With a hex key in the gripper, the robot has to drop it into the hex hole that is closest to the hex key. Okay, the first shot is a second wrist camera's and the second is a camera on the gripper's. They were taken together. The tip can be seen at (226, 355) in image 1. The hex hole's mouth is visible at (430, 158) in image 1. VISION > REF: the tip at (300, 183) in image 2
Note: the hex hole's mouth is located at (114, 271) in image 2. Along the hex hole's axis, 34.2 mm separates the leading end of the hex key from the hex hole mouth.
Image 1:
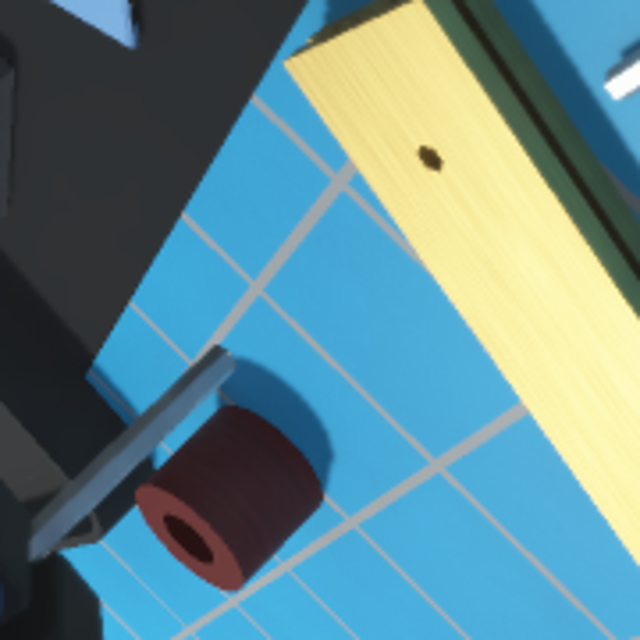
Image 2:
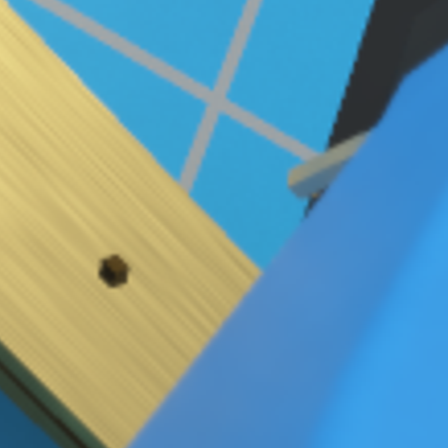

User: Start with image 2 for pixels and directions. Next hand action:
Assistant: It's lined up and straight, so push it straight in.
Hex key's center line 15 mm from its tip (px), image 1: (127, 450)
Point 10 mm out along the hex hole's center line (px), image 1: (373, 213)
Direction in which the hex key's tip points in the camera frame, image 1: [0.69, -0.65, 0.32]
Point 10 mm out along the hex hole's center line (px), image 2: (164, 247)
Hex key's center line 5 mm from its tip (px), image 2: (331, 168)
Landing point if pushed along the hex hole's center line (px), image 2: (113, 271)
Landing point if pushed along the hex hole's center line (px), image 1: (430, 158)
